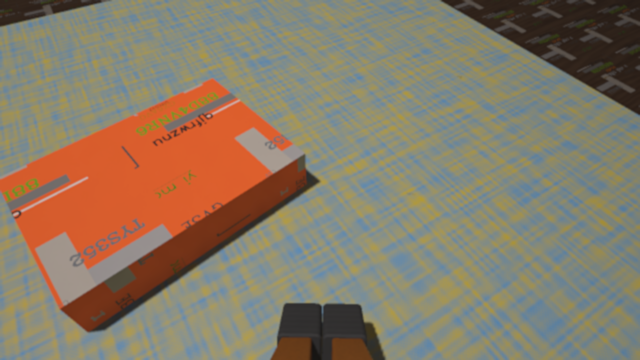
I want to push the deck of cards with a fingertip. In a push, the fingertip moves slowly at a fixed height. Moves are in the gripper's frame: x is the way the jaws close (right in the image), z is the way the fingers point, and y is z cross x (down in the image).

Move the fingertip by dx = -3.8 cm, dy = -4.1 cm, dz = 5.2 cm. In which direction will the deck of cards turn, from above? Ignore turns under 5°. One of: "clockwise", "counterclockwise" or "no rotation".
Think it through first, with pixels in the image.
The push goes from (322, 317) to (231, 154).
In the image, it goes mostly up.
The center of mass is at (161, 181). Projected to the push's height, it's at (159, 177).
The push's line passes right of the center of mass.
Pushing up, right of the center of mass, turns it counterclockwise.
Answer: counterclockwise

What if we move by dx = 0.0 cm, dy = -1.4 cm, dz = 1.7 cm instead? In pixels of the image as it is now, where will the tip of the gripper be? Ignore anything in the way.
(323, 251)

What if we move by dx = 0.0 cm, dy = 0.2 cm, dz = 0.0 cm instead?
(322, 322)

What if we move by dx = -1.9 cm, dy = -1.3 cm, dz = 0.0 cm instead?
(257, 274)
